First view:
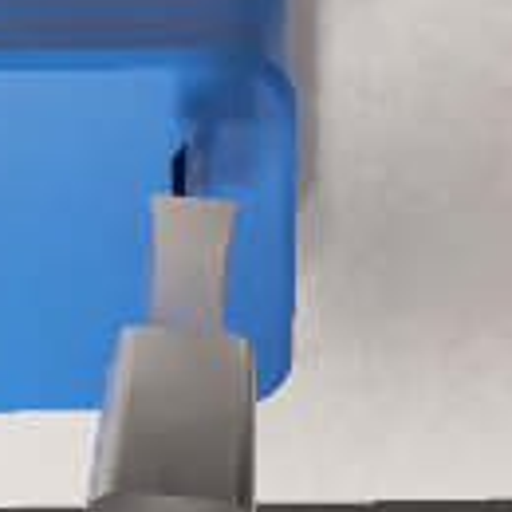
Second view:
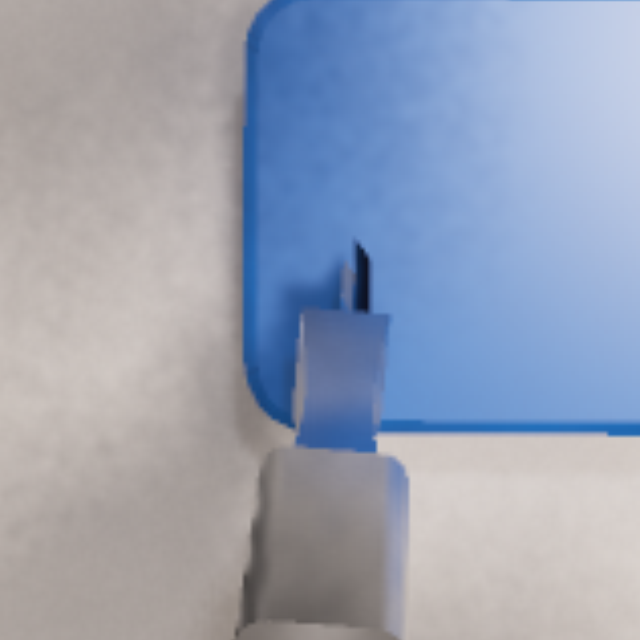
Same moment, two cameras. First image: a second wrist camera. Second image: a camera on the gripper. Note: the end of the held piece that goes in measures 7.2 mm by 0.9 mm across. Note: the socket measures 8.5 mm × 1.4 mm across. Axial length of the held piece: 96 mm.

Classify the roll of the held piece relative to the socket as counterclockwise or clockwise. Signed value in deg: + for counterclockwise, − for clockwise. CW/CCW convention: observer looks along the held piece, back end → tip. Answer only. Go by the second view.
-5

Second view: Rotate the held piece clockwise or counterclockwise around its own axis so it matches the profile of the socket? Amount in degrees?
5 degrees counterclockwise

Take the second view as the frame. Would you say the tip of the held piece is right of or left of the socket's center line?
Left

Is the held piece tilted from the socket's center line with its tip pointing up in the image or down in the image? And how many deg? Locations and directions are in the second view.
13 degrees up

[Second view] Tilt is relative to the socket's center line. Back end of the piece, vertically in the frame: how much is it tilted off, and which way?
13°, down

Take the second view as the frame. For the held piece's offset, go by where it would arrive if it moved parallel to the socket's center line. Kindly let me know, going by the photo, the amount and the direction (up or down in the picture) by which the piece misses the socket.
Down, 0.7 mm

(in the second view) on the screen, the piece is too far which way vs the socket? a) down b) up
a
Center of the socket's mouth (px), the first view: (179, 182)
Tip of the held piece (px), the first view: (194, 185)
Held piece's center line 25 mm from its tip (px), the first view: (186, 294)
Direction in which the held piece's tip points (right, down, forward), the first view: [0.00, -0.25, 0.97]
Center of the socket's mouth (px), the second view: (362, 287)
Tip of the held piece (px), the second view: (346, 297)
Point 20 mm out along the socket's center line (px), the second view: (350, 316)
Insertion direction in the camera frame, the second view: [0.03, -0.03, 1.00]
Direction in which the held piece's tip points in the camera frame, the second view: [0.00, -0.25, 0.97]
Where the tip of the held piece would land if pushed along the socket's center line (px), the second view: (347, 295)
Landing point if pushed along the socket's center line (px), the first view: (194, 175)
